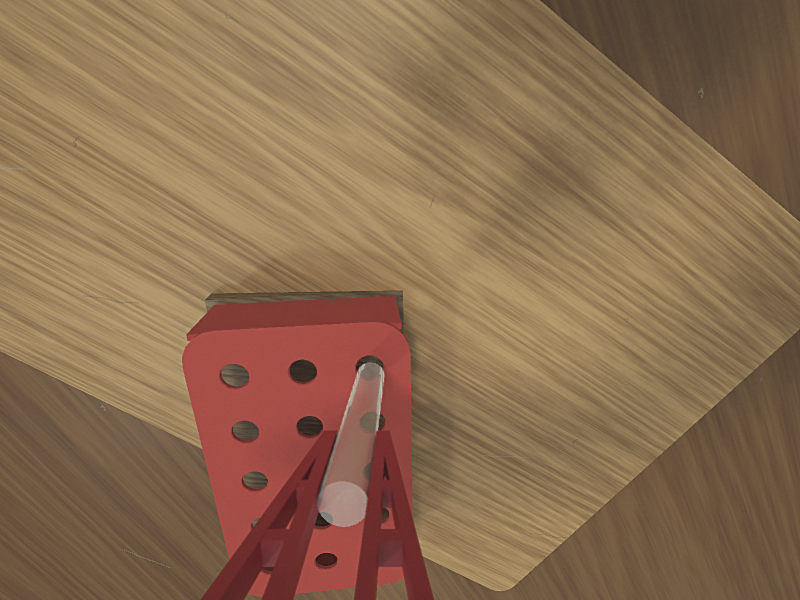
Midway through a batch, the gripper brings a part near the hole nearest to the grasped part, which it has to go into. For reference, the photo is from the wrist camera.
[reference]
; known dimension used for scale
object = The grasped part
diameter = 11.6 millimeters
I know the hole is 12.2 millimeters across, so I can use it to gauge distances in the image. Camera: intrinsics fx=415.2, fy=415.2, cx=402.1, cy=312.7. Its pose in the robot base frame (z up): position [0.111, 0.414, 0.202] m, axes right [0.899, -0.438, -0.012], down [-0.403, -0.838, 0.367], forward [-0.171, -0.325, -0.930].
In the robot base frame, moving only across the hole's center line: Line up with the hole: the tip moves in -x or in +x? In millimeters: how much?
-x, 1 mm
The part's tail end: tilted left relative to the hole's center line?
Yes
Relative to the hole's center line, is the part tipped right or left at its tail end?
Left
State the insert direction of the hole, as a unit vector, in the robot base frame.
[-0.10, 0.04, -0.99]
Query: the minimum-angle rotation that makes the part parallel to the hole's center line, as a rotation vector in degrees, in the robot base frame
[11, 1, -1]
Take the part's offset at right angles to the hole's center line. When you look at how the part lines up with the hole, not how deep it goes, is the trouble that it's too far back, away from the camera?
No
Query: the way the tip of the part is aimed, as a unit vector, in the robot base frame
[-0.09, -0.15, -0.99]
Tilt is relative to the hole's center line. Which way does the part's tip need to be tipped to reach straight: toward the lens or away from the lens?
Toward the lens, by 10°.
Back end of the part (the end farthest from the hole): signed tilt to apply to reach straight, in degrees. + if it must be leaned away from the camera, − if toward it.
10°
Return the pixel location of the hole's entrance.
(369, 368)
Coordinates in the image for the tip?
(370, 374)
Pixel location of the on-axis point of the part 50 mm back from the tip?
(358, 430)
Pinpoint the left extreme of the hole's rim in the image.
(355, 368)
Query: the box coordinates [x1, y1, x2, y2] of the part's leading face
[358, 362, 383, 386]
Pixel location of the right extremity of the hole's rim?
(383, 367)
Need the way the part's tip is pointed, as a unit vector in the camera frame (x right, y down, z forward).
[0.00, -0.20, 0.98]
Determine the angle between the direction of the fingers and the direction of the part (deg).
0°
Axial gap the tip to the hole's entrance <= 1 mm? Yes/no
No
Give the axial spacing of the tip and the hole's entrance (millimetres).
7 mm
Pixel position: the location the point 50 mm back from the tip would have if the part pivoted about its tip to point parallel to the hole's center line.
(374, 454)
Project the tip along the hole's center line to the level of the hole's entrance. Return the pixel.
(370, 366)
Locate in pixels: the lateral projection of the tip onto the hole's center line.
(369, 376)
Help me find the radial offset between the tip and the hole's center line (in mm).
1 mm
